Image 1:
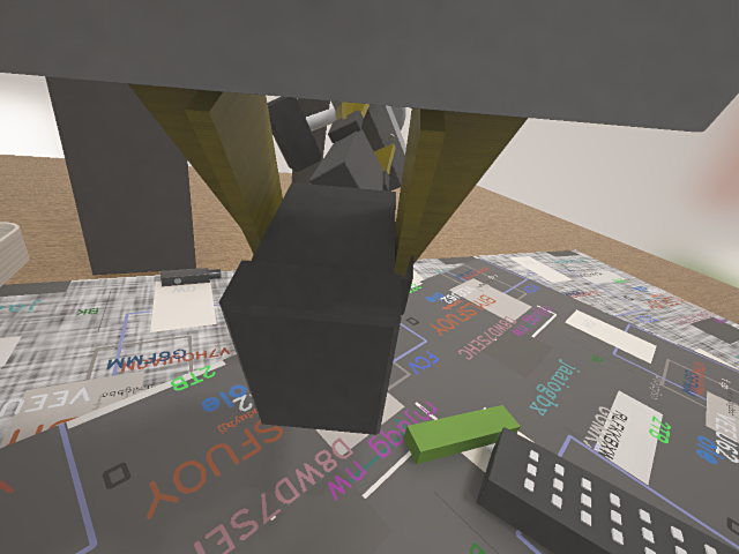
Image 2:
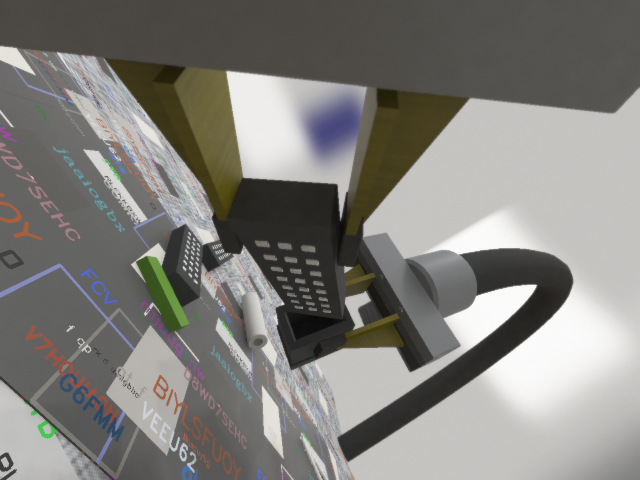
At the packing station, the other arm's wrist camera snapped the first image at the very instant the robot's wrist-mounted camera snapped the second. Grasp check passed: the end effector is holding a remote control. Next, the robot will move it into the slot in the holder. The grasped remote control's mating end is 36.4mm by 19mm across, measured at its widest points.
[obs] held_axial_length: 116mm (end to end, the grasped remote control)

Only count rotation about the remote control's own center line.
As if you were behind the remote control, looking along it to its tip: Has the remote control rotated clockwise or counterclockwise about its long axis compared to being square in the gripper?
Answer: Clockwise
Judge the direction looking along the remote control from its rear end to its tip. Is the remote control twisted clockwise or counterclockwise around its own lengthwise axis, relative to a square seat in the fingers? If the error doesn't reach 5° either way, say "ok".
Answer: ok
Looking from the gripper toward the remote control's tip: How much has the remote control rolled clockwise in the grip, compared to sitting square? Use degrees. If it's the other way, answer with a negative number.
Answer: +4
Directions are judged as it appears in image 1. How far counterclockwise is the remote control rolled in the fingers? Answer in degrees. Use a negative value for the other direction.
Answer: +4
